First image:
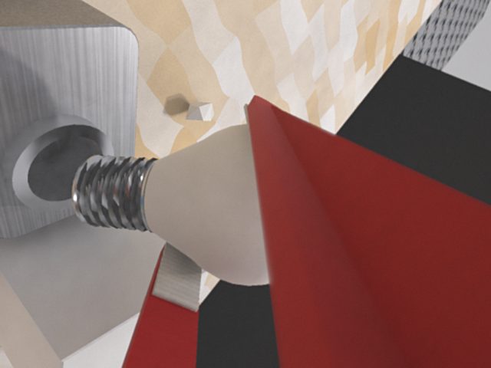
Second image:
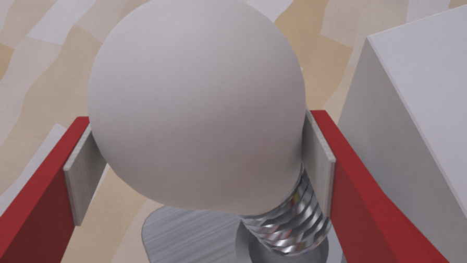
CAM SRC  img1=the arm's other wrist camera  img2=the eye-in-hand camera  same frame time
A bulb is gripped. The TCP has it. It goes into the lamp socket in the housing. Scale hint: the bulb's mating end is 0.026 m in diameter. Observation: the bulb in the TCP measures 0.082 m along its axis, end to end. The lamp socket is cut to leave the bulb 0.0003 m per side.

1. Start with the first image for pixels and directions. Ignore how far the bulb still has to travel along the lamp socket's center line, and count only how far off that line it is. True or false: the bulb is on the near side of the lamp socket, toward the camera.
False

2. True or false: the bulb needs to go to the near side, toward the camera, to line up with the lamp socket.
True

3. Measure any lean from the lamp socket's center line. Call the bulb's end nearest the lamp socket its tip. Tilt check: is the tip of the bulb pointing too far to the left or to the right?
left

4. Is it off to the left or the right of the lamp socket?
right
